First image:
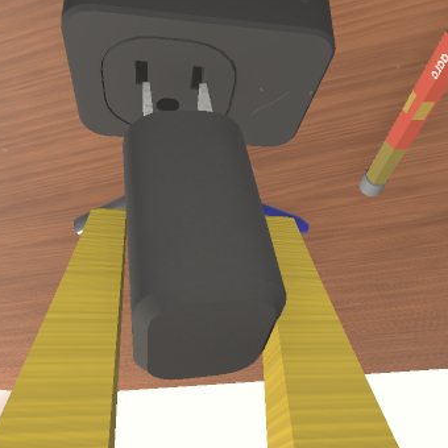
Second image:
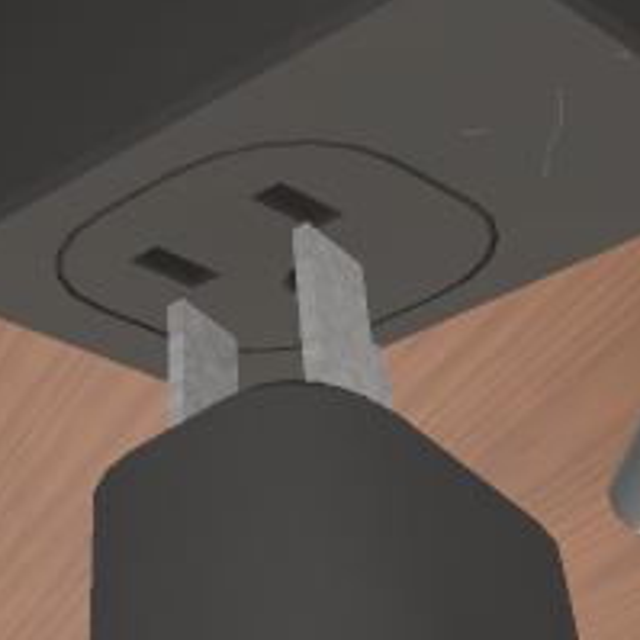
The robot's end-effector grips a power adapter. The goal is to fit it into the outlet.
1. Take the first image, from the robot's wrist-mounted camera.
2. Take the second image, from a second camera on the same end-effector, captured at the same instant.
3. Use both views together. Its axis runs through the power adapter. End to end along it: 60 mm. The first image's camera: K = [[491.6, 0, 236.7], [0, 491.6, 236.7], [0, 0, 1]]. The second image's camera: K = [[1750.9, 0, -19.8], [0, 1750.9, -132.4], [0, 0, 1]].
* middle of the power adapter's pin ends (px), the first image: (173, 112)
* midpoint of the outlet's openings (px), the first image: (169, 90)
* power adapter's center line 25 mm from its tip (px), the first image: (184, 189)
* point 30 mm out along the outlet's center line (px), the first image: (166, 203)
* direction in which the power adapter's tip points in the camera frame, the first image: [-0.17, -0.79, 0.59]
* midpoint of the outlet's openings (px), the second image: (276, 256)
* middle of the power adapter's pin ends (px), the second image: (306, 316)
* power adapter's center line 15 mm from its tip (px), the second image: (321, 479)
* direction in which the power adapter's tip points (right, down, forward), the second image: [0.08, -0.57, 0.82]
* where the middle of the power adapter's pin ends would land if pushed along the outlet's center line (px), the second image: (295, 256)
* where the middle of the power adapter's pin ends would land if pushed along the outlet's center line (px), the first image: (173, 94)

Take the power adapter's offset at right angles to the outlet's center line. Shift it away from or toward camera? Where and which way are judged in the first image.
Toward

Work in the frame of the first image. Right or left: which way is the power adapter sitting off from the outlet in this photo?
right

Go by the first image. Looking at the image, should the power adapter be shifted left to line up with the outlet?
Yes

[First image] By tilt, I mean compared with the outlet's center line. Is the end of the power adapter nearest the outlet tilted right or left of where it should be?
left

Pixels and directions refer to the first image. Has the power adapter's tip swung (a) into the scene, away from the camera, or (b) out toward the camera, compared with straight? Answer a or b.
a

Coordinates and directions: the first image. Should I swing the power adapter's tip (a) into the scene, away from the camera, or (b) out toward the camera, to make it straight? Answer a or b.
b

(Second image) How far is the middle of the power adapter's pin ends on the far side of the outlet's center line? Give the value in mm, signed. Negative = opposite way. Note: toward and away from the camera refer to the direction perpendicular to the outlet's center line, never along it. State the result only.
0.5
